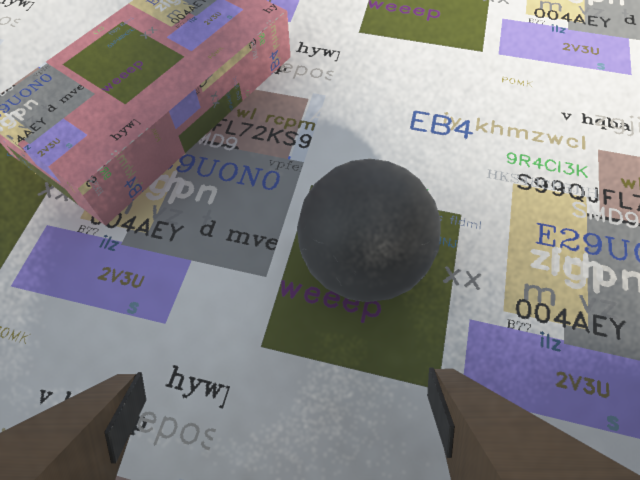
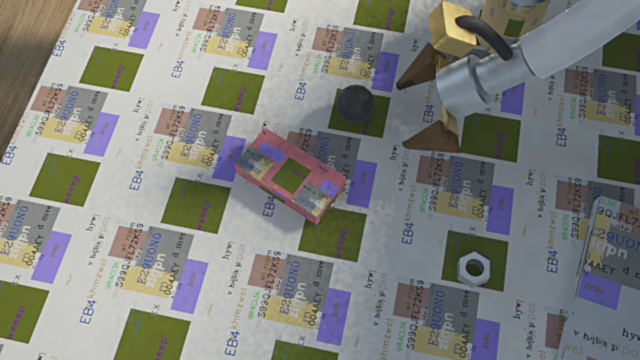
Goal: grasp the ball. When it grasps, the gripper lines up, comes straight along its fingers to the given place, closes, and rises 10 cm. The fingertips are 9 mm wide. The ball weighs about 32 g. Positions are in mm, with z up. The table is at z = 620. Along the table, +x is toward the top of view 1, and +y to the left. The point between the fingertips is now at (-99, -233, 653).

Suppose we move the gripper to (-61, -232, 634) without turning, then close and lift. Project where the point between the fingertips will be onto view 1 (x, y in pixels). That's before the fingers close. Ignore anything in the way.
(288, 283)

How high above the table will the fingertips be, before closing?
14 mm

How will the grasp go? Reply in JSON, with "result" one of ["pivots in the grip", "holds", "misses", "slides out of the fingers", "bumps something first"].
{"result": "bumps something first"}
